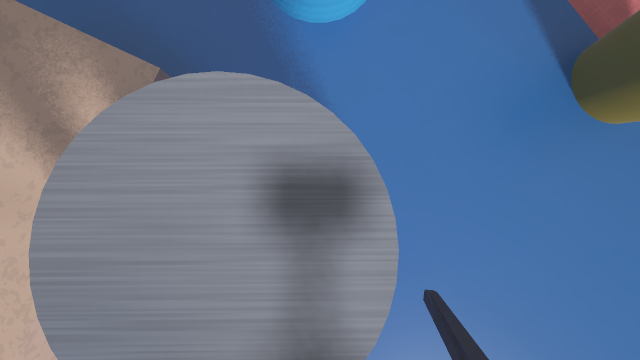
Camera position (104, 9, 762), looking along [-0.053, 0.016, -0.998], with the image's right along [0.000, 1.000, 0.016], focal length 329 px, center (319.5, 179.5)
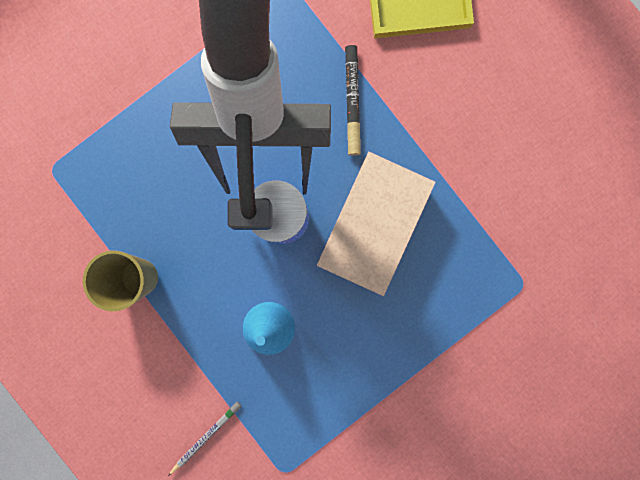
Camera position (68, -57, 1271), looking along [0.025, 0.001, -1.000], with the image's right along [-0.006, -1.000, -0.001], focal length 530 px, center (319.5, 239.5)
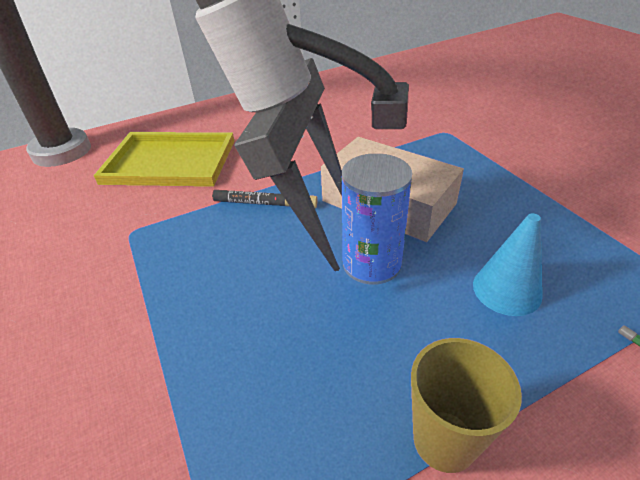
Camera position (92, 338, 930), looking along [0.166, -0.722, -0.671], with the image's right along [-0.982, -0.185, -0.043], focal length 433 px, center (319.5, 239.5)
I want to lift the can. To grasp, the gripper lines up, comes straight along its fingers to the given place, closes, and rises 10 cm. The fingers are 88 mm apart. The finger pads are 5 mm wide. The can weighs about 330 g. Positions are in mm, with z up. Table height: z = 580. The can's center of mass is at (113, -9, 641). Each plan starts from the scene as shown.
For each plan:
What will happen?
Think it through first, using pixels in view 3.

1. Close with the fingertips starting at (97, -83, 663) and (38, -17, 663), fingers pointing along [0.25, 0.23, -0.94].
Open fingertips: (395, 165) and (451, 205)
Their height above the table: 83 mm
Way in: clear.
Between the pads: nothing. They close 28 mm to the side of it.
Answer: The fingers miss it, and close on air.

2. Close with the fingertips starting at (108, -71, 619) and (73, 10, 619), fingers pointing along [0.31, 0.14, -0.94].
Open fingertips: (382, 202) and (410, 253)
Their height above the table: 39 mm
Way in: a finger hits the box at (389, 190).
Answer: A finger hits the box on the way in.

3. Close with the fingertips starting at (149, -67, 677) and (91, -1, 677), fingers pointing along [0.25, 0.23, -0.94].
Open fingertips: (347, 159) and (398, 199)
Their height above the table: 97 mm
Way in: a finger hits the can at (410, 174).
Answer: A finger hits the can on the way in.

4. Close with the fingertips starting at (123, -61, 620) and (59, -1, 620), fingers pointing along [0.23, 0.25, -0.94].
Open fingertips: (369, 206) and (425, 246)
Their height above the table: 40 mm
Way in: clear.
The fingers overlap it by 9 mm from their tips.
They only catch its edge, so the first finger pushes it aside.
Answer: A finger catches its edge, and pushes it aside.

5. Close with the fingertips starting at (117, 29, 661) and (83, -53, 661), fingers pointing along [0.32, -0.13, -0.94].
Open fingertips: (367, 229) and (407, 183)
Their height above the table: 81 mm
Way in: clear.
The fingers overlap it by 44 mm from their tips.
Width at the pads: 62 mm
Once gripped, the pads press on it about 20° from head-on.
Weight: about 330 g
Center of mass: (374, 221)
The pads can hold that.
Answer: It's held firmly, and lifts cleanly.
